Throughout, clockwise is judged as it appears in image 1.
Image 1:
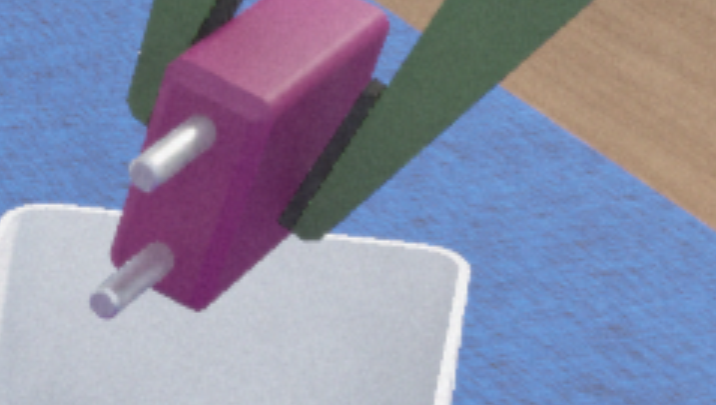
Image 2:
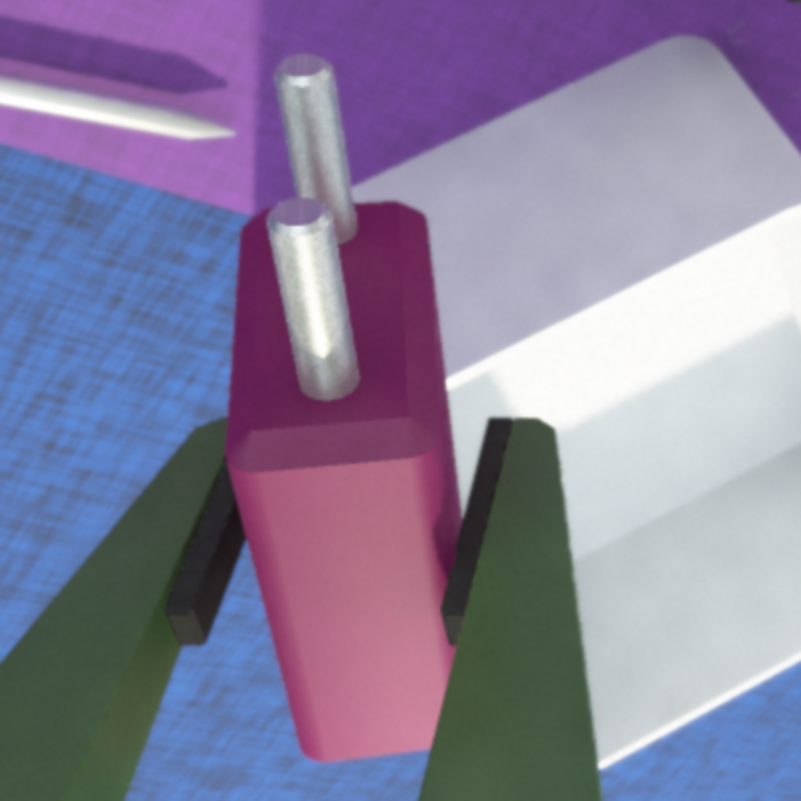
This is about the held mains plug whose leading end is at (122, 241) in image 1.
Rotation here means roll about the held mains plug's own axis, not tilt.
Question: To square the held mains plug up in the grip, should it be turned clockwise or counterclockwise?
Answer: clockwise
